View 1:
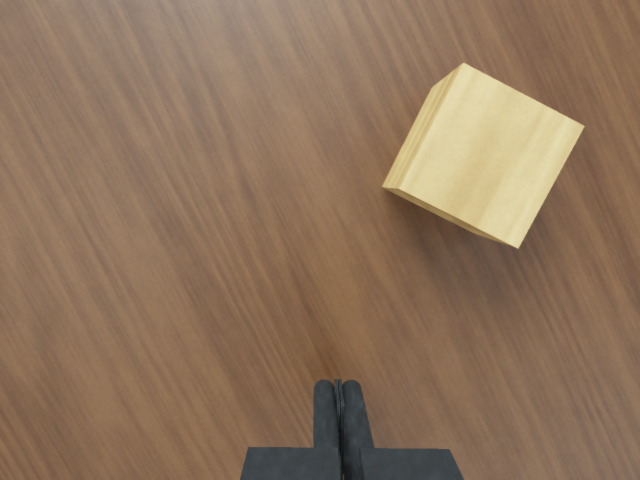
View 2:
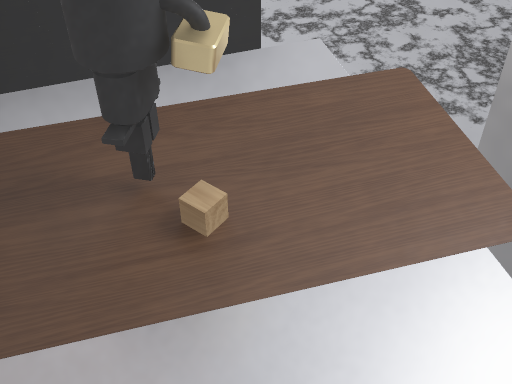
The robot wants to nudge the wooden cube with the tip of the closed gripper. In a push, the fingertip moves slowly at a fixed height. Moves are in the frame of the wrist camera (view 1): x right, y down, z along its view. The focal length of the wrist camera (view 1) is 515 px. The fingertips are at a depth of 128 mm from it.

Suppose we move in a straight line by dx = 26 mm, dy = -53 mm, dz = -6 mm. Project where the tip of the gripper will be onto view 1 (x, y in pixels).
(449, 199)

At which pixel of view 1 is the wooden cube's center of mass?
(470, 160)

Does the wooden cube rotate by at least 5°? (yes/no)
no

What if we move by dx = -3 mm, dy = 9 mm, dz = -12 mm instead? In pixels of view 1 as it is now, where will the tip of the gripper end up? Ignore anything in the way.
(323, 469)

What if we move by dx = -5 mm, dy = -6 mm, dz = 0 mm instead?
(315, 388)
